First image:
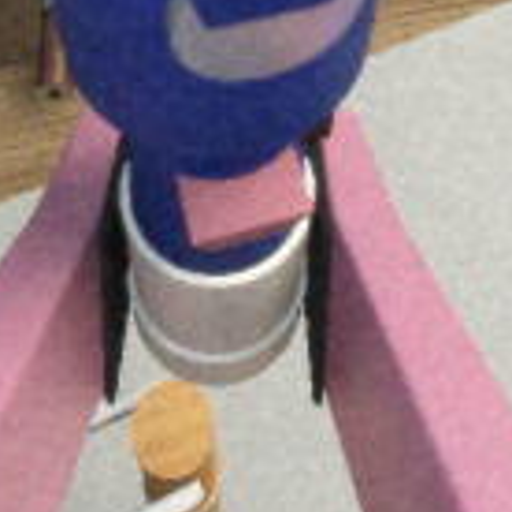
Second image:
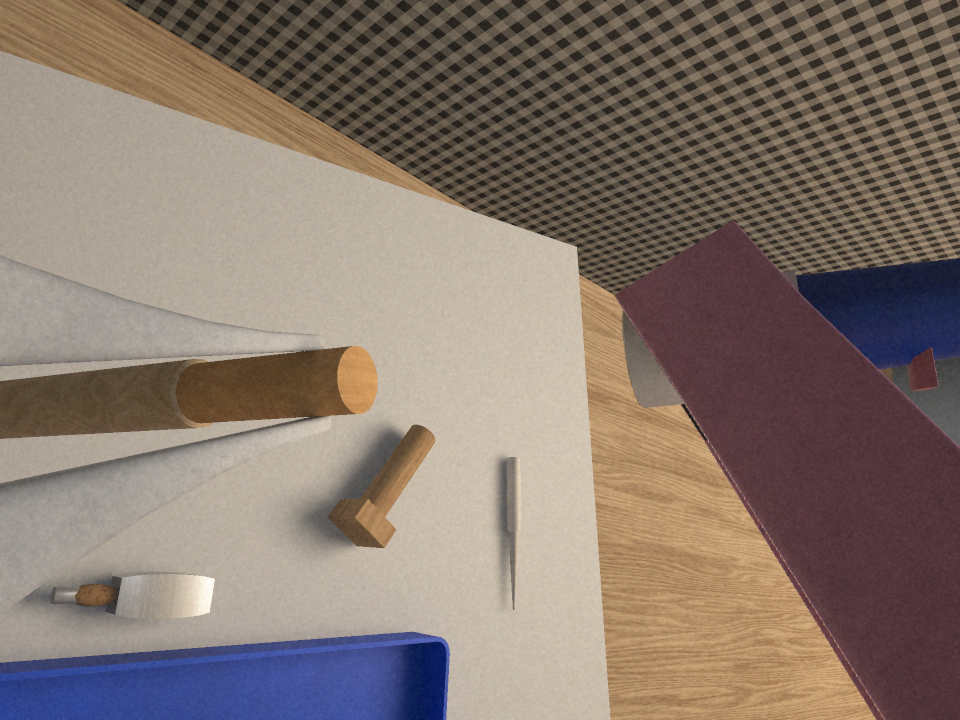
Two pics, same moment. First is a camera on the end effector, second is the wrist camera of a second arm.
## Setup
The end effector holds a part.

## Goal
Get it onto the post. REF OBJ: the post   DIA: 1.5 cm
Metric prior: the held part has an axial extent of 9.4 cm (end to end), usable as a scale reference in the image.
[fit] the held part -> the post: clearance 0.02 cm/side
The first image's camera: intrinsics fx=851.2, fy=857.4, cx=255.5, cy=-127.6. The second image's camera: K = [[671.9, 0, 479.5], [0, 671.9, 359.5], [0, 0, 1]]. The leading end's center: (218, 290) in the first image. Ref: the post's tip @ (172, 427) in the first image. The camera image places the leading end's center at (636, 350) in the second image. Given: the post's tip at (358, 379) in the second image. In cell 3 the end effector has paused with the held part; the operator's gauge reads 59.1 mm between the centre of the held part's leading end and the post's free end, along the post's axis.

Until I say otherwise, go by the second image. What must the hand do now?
Tilt the part's back end 3° toward the bottom of the picture, pivoting on its leading end. Move the part 1 mm toward the bottom of the picture and 9 mm nearer to the camera. Then slide it straight on.
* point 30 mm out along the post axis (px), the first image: (164, 385)
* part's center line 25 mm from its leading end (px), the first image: (217, 204)
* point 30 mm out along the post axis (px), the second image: (481, 369)
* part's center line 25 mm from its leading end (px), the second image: (774, 332)
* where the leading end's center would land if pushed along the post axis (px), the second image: (381, 373)
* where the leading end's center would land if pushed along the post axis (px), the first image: (219, 398)
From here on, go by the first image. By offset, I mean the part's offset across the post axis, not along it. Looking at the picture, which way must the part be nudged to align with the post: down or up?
Down
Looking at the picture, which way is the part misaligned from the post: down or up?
Up
